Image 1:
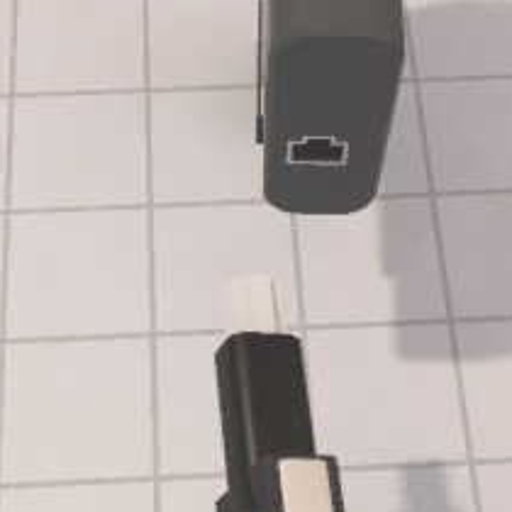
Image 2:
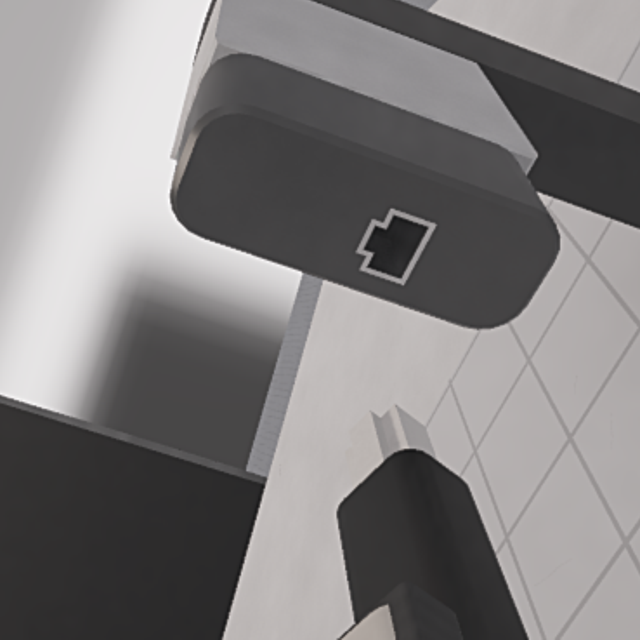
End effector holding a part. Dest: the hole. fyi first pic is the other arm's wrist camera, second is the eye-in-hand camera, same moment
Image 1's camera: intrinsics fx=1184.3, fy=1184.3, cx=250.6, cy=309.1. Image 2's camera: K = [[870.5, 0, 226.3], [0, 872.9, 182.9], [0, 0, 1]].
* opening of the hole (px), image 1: [317, 153]
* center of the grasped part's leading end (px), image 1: [249, 284]
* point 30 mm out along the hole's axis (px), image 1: [318, 264]
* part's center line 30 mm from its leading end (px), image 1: [264, 410]
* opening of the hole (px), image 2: [397, 247]
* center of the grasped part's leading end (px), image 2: [384, 438]
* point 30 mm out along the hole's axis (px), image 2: [422, 343]
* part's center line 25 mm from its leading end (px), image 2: [417, 554]
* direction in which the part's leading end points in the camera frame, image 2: [0.00, -0.34, 0.94]
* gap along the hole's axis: 35.5 mm
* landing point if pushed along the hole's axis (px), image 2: [363, 311]
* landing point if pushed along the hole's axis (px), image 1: [252, 151]
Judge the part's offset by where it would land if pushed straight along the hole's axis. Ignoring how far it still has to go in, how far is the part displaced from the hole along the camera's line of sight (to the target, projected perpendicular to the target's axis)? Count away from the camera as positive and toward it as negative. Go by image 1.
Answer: -0.7 mm
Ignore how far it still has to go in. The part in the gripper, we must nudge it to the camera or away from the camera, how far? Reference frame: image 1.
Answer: Away from the camera, 0.7 mm.
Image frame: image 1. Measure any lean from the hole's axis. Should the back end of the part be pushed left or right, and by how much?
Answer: Left, 7°
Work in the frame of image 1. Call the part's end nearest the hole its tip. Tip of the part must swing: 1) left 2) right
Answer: 2
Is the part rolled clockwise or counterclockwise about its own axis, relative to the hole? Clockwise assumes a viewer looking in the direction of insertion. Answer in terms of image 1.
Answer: clockwise
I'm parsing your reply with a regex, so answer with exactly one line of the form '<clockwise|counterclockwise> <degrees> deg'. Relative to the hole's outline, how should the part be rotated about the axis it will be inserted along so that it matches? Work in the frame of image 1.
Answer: counterclockwise 19 deg
